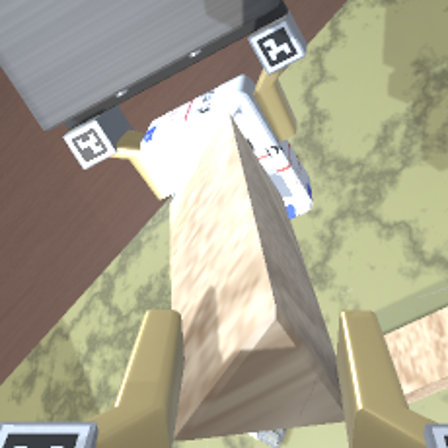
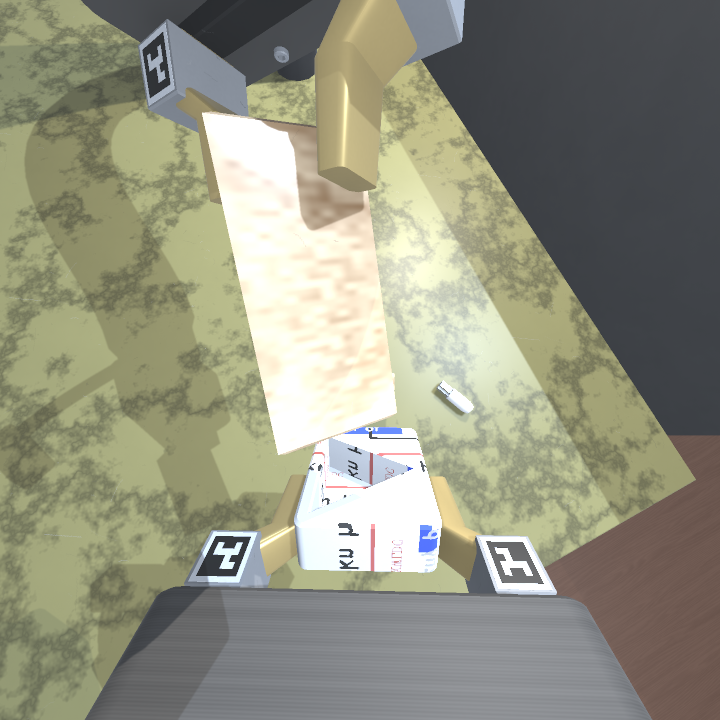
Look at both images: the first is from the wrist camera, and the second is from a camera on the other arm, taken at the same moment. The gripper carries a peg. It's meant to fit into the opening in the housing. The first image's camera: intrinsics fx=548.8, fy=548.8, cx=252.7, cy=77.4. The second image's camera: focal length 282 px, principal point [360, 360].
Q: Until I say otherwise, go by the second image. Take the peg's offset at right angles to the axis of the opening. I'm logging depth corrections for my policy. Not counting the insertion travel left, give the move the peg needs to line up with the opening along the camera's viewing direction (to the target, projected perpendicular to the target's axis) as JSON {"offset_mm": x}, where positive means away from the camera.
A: {"offset_mm": 14}

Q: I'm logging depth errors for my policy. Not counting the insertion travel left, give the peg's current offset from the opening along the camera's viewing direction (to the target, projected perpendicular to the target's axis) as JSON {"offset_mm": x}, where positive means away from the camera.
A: {"offset_mm": -14}

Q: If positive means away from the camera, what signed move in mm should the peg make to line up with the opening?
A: +14 mm

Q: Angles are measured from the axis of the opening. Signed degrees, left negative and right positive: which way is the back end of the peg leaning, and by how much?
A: -8°

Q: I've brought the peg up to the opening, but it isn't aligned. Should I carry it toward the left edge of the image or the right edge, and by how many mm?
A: The right edge, 8 mm

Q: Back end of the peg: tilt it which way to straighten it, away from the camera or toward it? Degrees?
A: Toward the camera, 8°

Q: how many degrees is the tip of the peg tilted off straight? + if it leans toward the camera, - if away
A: +8°

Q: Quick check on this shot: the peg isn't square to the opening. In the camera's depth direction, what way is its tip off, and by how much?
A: Toward the camera, 8°
